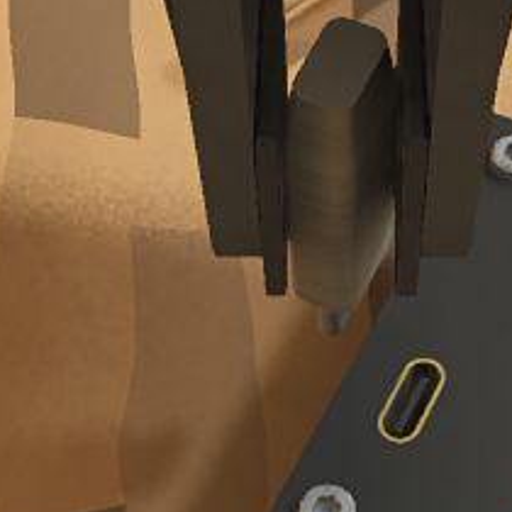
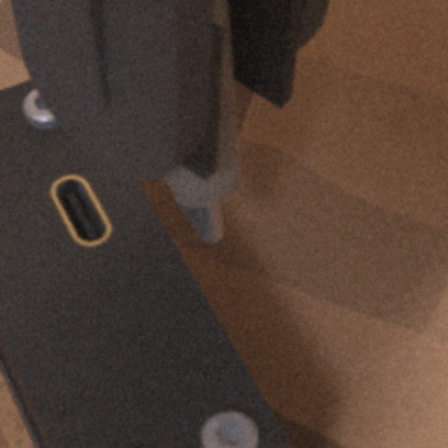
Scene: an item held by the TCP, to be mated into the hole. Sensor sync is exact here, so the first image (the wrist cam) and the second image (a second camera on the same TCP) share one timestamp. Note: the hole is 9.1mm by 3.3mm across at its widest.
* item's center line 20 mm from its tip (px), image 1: x=341, y=177
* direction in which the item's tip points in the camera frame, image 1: [0.01, 0.34, 0.94]
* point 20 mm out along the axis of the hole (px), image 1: x=424, y=270
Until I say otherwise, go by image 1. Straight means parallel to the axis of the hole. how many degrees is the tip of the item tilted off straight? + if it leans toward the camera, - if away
-5.0°
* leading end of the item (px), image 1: x=343, y=302
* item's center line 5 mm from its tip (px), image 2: x=195, y=182
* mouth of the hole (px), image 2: x=80, y=210
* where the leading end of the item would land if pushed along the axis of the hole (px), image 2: x=199, y=221
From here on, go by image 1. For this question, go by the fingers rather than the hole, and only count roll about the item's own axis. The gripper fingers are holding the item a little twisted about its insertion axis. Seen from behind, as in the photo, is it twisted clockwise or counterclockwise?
Clockwise
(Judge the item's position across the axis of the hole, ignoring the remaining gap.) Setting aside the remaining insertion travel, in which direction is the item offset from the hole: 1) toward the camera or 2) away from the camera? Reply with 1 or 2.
2
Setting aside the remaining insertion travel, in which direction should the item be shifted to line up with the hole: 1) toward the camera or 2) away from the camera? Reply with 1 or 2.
1
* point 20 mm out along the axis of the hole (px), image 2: x=55, y=67
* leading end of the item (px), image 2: x=199, y=216
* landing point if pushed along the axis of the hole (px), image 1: x=343, y=307
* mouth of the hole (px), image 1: x=412, y=399
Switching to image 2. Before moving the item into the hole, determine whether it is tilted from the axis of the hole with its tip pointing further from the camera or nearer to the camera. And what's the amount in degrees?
nearer, 3.8°
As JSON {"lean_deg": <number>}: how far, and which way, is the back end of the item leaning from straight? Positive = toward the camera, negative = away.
{"lean_deg": -3.8}
